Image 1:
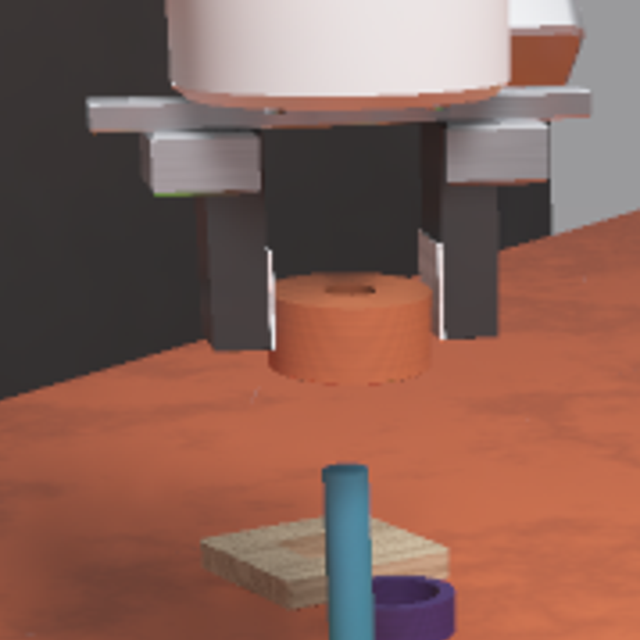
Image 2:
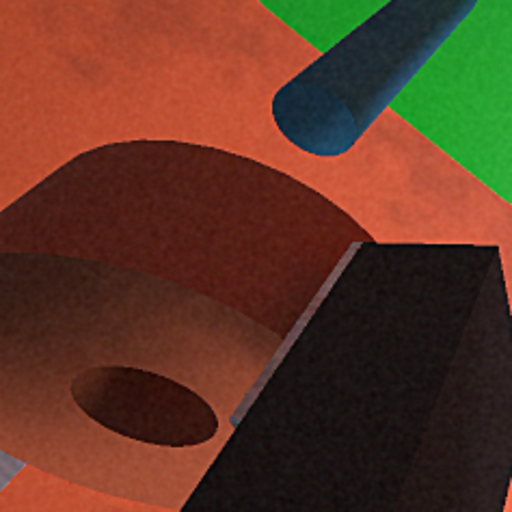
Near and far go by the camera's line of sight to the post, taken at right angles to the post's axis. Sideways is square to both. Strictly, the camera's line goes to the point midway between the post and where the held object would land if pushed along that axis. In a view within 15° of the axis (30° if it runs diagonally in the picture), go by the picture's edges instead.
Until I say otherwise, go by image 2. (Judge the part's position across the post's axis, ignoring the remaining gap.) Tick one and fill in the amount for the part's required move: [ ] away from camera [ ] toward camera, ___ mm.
Toward camera, 4.5 mm
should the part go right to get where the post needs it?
no
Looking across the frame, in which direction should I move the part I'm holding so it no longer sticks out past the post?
To the left.
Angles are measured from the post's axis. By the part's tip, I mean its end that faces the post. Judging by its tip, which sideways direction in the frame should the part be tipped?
Right
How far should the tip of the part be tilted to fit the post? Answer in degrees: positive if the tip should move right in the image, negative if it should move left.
+3°
